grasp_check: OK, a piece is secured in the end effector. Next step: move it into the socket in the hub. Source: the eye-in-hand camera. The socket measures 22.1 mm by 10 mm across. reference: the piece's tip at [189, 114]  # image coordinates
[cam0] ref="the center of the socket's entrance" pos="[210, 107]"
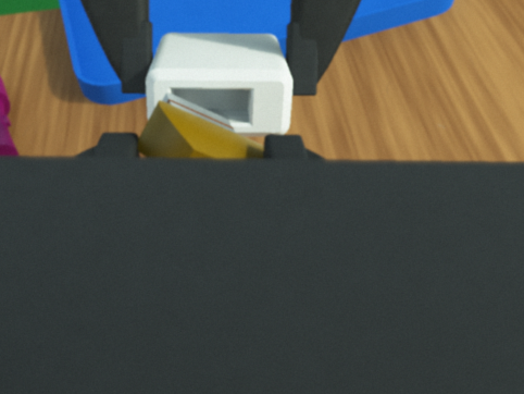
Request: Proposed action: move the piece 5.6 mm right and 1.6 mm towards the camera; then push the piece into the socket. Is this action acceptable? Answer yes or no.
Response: No. Swing the piece's back end 14° left, pivoting on its tip. Twist it 29° counterclockwise, as seen from its back end. Then make that move, and slide it straight in.
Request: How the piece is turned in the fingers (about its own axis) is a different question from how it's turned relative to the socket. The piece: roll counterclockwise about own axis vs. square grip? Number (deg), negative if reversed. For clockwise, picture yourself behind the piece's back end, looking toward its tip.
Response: -29
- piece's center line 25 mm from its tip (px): [209, 155]
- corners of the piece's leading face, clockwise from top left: [168, 92], [220, 116], [210, 134], [157, 112]
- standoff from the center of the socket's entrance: 2.7 mm
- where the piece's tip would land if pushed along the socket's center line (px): [190, 110]
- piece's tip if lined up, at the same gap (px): [210, 110]
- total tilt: 14°
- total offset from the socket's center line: 5.8 mm
